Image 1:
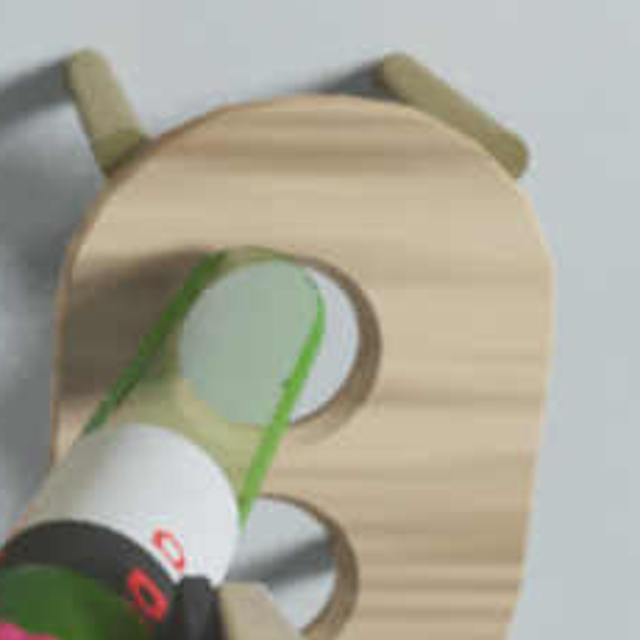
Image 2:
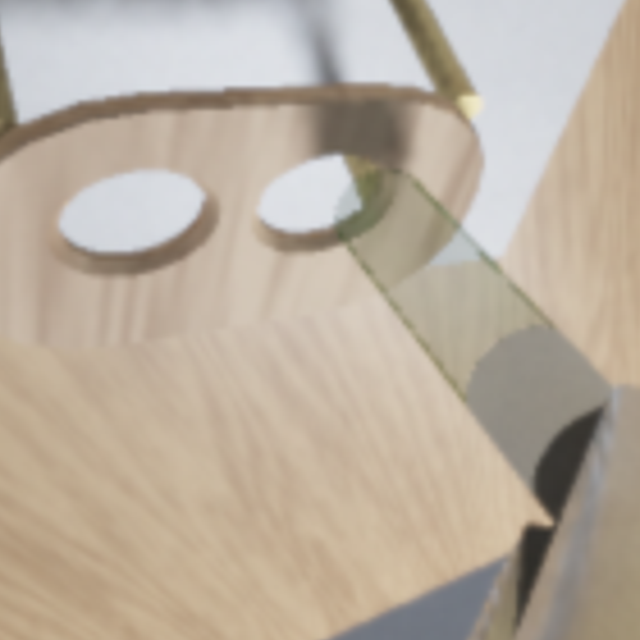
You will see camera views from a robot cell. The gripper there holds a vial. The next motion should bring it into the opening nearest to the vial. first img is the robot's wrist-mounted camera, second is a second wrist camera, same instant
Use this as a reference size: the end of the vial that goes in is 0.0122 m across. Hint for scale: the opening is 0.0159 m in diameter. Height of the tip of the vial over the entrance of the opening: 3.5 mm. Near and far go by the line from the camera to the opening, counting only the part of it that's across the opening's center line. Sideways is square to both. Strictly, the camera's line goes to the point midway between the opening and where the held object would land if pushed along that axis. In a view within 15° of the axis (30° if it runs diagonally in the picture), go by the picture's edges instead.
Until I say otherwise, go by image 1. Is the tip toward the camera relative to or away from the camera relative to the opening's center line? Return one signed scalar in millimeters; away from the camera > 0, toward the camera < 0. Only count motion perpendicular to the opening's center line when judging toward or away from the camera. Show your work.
Image 1: tip at (253, 311), opening at (273, 355)
Image 2: tip at (378, 208), opening at (325, 206)
Let g be the gap along the axis, d the offset away from image 1's camera, and s the offset to the right in image 1
s ≈ 0.3 mm
In image 1 it looks -3.9 mm out along the axis: 0.43 g + 0.9 d = -3.9
In image 2 it looks 2.6 mm out along the axis: 0.8 g + 0.06 d + 0.6 s = 2.6
Solving: g = 3.5 mm, d = -6.0 mm
So: -6.0
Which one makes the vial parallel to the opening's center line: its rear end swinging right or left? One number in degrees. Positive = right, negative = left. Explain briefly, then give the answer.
Tip at (253, 311)
50 mm back along its center line: (91, 604)
If it were straight, that would be at (432, 634)
The difference has a component of 285.8 px left
At about 17.65 px/mm, that's 285.8 / 17.65 = 16.2 mm
Its rear end leans asin(16.2 / 50) = 19° that way, so its tip points right
So: 19
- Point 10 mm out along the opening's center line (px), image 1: (299, 402)
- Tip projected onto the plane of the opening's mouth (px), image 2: (369, 187)
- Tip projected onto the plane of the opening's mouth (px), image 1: (245, 297)
